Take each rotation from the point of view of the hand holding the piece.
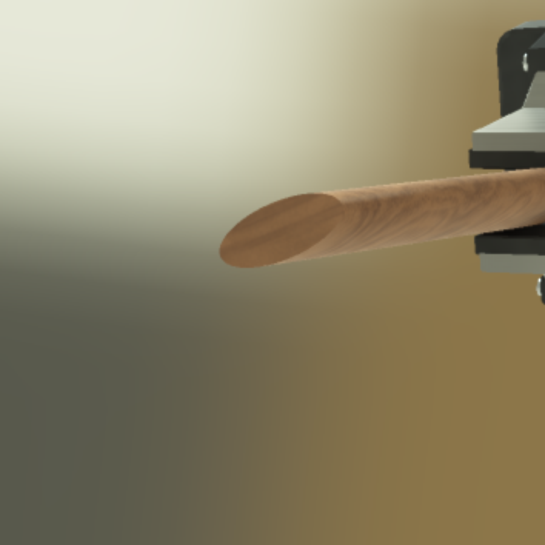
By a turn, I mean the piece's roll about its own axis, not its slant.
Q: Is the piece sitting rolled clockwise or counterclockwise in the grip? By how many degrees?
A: 20.0° clockwise

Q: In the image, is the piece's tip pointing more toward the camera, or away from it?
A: toward

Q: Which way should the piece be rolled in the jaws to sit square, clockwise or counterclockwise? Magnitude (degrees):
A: 20.0° counterclockwise
